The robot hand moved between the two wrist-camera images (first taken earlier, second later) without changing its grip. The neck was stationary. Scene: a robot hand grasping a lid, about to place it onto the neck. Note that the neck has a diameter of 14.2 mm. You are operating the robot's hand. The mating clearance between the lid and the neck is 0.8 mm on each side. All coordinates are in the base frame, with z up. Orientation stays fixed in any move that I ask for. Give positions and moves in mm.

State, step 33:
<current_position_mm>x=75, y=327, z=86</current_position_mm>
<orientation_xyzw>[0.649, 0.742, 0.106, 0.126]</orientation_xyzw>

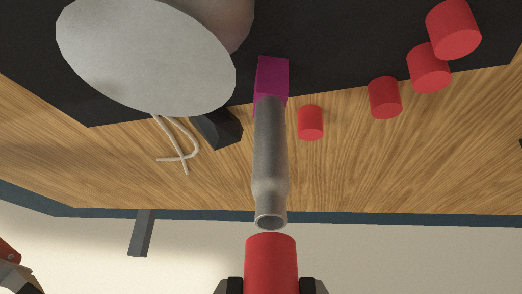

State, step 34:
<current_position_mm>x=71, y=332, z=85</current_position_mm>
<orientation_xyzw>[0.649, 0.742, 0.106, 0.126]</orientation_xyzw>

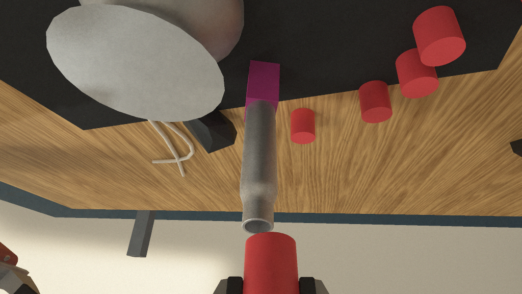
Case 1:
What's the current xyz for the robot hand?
x=71, y=332, z=85
